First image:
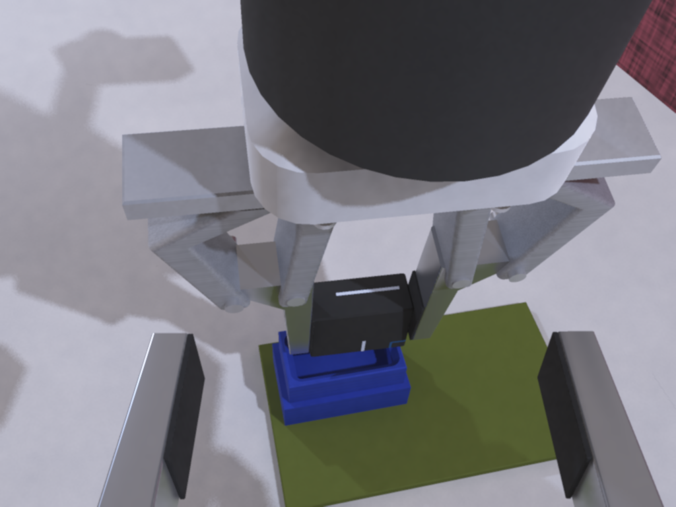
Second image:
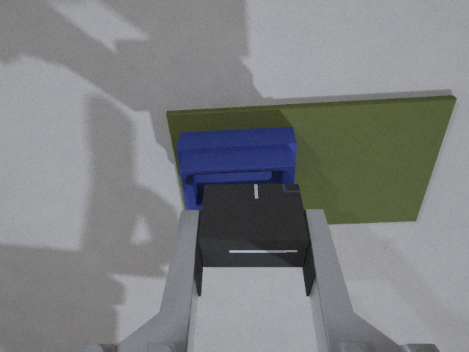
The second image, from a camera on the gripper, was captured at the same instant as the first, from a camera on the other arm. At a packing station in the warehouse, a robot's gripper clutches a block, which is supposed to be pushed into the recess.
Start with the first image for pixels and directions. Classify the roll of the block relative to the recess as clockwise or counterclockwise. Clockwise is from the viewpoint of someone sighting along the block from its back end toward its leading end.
clockwise
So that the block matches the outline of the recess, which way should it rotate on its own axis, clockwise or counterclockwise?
counterclockwise
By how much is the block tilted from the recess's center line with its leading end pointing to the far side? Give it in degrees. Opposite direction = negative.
+3
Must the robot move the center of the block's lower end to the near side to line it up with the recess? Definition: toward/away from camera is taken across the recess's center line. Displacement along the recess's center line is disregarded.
yes
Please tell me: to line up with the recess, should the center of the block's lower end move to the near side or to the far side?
near side
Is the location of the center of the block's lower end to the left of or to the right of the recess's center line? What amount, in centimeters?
0.36 cm right
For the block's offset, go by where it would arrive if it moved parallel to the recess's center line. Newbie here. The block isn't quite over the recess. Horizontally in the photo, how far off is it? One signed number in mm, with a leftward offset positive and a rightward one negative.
-3.6 mm
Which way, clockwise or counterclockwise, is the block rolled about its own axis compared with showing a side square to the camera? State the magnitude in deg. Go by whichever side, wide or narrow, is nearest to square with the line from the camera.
17 deg counterclockwise
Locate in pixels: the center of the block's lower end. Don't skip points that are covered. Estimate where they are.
x=354, y=333
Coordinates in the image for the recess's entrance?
x=341, y=348
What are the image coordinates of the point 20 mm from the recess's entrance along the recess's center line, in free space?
x=344, y=313
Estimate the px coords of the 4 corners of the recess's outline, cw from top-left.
x=289, y=337, x=382, y=322, x=394, y=360, x=297, y=376
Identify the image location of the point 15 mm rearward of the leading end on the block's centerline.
x=358, y=309
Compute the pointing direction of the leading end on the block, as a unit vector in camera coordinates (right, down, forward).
[-0.05, 0.59, 0.80]
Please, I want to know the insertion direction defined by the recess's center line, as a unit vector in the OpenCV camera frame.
[-0.04, 0.64, 0.77]
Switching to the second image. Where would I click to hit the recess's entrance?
x=238, y=192
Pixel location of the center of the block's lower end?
x=251, y=198
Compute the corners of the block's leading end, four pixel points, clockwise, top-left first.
x=205, y=184, x=297, y=184, x=293, y=210, x=208, y=211
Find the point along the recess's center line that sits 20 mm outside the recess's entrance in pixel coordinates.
x=238, y=236
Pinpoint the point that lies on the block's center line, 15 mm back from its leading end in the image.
x=252, y=233
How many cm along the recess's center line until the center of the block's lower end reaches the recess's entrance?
0.50 cm
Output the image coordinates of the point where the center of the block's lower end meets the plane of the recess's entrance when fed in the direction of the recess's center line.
x=250, y=188
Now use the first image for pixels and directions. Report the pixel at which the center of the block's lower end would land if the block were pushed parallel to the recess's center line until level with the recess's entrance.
x=353, y=342
